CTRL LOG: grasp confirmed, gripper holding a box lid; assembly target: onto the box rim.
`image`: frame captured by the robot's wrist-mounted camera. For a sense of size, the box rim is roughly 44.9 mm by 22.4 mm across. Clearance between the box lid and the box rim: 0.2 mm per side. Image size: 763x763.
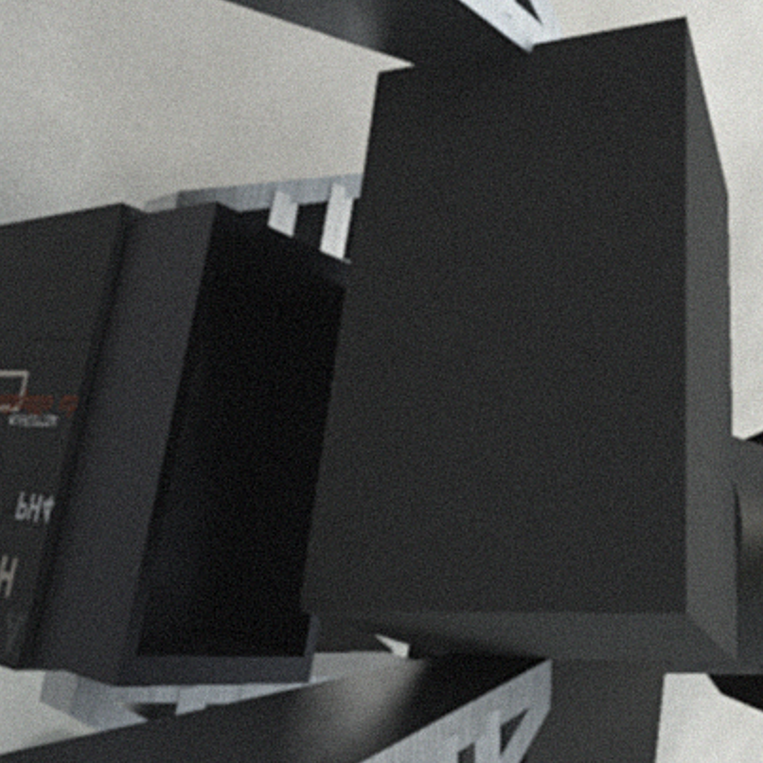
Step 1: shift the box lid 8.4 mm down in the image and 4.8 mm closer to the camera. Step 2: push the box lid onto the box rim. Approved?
No. Tilt the box lid's tail end 5° down in the image and 17° closer to the camera, pivoting on its leading end. Turn it 8° counterclockwise, as seen from its tail end. Then make that move, and slide it straight on.
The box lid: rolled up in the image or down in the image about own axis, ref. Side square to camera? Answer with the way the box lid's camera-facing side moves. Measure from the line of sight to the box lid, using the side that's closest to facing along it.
Up
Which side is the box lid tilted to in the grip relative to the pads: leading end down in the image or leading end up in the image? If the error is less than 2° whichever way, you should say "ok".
Down
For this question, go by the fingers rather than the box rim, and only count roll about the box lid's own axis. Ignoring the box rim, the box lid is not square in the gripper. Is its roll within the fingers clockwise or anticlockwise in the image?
Clockwise
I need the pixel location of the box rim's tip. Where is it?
[265, 454]
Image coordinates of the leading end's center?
[409, 373]
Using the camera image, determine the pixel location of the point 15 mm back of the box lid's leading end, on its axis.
[559, 362]
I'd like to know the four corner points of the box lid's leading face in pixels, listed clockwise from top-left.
[375, 71], [480, 224], [440, 656], [296, 611]
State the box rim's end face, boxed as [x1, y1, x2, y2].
[114, 200, 380, 687]
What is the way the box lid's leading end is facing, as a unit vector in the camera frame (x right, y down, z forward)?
[-0.95, 0.06, 0.30]
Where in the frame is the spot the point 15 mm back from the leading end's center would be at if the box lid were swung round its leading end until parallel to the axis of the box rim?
[537, 372]
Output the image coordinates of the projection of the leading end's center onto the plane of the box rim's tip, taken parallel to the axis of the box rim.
[305, 374]
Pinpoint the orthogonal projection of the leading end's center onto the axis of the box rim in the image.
[370, 462]
